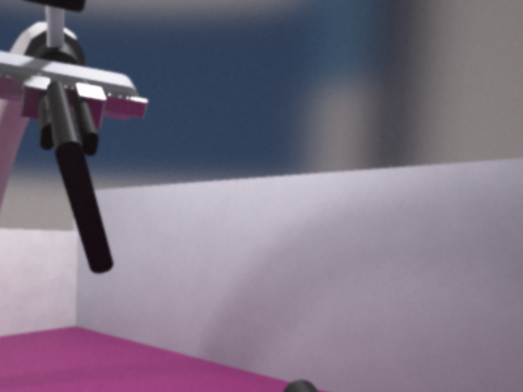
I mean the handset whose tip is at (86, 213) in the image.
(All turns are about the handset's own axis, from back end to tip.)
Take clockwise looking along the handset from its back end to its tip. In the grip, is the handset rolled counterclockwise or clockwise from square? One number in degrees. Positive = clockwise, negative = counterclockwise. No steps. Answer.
24
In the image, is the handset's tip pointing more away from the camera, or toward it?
toward
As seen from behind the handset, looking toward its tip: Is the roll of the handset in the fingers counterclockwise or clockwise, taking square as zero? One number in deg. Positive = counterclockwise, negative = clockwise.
-24
